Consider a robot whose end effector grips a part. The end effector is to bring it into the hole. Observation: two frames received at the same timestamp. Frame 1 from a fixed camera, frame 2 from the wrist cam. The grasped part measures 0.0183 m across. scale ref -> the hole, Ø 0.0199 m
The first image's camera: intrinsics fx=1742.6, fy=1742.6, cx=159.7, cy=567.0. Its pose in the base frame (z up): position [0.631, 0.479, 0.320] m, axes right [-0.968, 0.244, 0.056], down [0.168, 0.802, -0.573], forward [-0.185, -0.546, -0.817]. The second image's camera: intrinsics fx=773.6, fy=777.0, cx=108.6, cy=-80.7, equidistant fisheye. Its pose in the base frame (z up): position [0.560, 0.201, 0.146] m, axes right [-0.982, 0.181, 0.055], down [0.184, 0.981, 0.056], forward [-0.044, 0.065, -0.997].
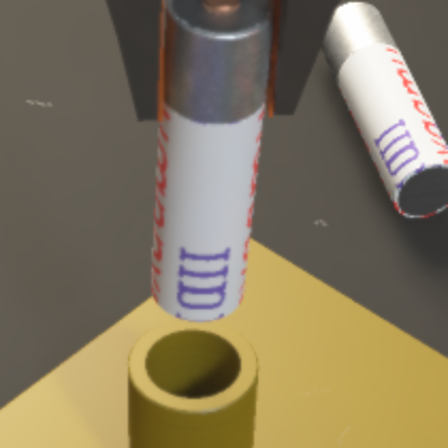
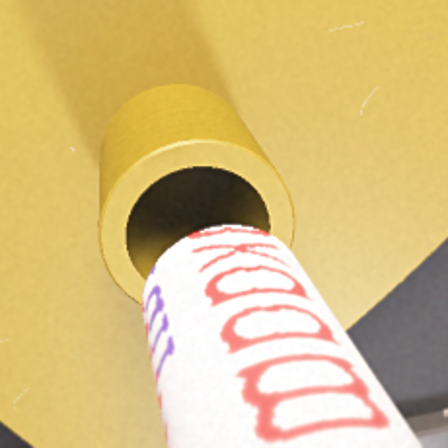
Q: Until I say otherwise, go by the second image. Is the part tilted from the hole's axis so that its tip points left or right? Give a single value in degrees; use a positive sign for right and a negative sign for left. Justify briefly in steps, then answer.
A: Tip at [223, 297]
20 mm back along its center line: [263, 396]
If it were straight, that would be at [254, 398]
The difference has a component of 8.8 px right
At about 11.34 px/mm, that's 8.8 / 11.34 = 0.8 mm
Its tail end leans asin(0.8 / 20) = 2° that way, so its tip points left
=> -2

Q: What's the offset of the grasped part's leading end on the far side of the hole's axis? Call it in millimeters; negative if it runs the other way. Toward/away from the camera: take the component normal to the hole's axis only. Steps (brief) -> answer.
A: The second image: tip at [223, 297], hole at [198, 234]
The first image: tip at [197, 290], hole at [193, 363]
Let g be the gap along the axis, d the offset away from the second image's camera, and s the offset to the right in the second image
s ≈ 0.6 mm
In the second image it looks 7.9 mm out along the axis: 0.41 g + 0.91 d - 0.01 s = 7.9
In the first image it looks 14.3 mm out along the axis: 0.7 g - 0.66 d + 0.27 s = 14.3
Solving: g = 19.9 mm, d = -0.3 mm
=> -0.3

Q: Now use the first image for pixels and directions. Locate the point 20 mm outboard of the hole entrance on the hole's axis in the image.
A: [195, 292]

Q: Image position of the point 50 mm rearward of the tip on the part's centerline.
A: [214, 78]

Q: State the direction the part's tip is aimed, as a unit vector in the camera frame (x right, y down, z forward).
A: [-0.04, 0.62, 0.79]

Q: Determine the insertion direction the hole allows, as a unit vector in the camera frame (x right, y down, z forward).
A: [0.00, 0.61, 0.79]

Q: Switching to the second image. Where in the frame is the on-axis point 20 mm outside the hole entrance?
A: [219, 302]

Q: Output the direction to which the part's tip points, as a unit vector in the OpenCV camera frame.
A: [-0.05, 0.00, 1.00]

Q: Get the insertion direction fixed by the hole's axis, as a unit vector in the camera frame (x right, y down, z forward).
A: [-0.01, 0.00, 1.00]

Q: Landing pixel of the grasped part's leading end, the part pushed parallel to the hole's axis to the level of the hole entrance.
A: [202, 230]

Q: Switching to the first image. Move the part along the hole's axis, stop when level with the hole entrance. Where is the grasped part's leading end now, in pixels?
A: [195, 361]
